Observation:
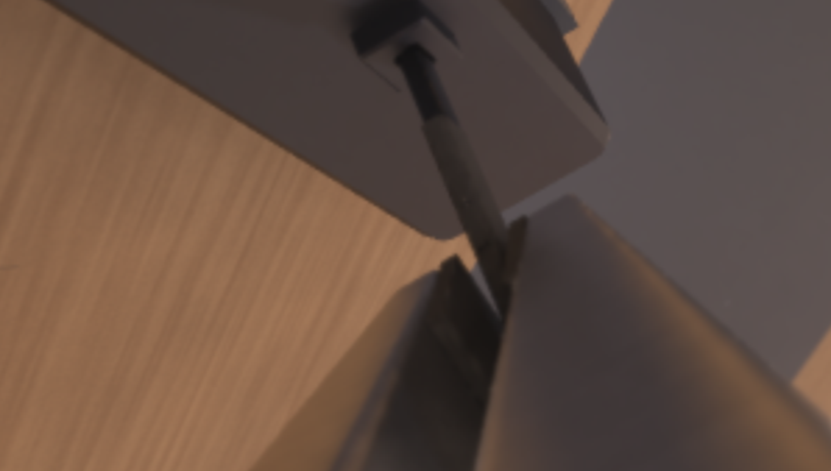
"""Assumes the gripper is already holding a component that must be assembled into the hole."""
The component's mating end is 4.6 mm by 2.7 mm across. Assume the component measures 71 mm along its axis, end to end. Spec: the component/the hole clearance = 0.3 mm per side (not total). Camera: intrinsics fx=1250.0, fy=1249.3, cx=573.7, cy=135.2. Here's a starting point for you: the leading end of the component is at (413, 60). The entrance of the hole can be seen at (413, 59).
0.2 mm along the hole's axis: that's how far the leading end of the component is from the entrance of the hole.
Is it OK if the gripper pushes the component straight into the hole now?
Yes. It's lined up and straight, so guide it straight in.
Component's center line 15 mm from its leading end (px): (463, 176)
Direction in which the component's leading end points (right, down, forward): [-0.39, -0.81, 0.45]
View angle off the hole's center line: 57 degrees
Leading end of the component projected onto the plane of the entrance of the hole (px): (413, 59)
